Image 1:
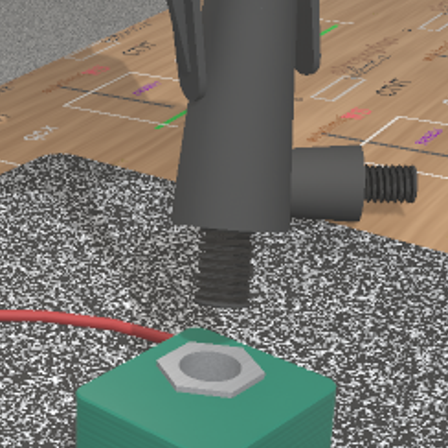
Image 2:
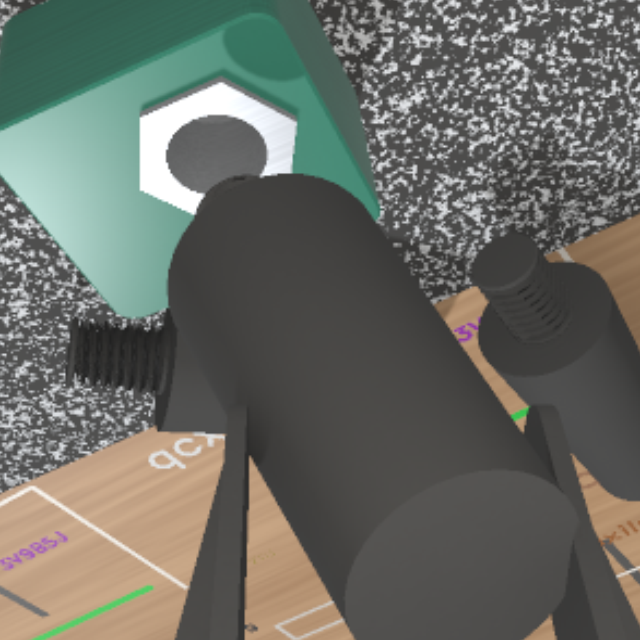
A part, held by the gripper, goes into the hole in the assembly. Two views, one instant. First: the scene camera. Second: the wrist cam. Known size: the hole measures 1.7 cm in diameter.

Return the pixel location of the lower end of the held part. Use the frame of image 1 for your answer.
(221, 304)
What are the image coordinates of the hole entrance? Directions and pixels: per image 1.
(210, 366)
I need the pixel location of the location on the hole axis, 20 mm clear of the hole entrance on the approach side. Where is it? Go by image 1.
(213, 301)
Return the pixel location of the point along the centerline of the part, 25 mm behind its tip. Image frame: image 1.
(230, 213)
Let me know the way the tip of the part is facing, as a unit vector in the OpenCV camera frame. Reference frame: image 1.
[-0.07, 0.99, 0.09]
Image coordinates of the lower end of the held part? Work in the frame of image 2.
(241, 219)
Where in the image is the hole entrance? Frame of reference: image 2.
(216, 156)
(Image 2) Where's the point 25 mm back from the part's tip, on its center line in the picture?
(285, 289)
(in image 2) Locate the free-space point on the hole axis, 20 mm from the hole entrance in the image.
(221, 234)
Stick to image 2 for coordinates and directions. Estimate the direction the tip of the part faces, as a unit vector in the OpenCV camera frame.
[-0.28, -0.44, 0.86]
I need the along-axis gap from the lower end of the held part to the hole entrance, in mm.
18
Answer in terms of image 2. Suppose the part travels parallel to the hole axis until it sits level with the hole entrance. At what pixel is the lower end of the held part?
(235, 150)
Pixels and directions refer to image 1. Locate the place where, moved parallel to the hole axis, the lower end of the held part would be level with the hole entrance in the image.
(218, 362)
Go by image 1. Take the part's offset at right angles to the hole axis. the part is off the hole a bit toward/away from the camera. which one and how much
away, 2 mm
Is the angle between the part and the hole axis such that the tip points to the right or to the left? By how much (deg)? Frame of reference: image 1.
2° left
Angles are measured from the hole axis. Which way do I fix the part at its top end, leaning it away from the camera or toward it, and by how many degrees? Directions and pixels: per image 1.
Toward the camera, 20°
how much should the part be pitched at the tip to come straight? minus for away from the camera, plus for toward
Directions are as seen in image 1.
-20°
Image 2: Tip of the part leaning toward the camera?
No
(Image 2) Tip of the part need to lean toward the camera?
Yes
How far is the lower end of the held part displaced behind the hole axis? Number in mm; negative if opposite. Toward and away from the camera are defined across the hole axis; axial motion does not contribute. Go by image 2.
-1
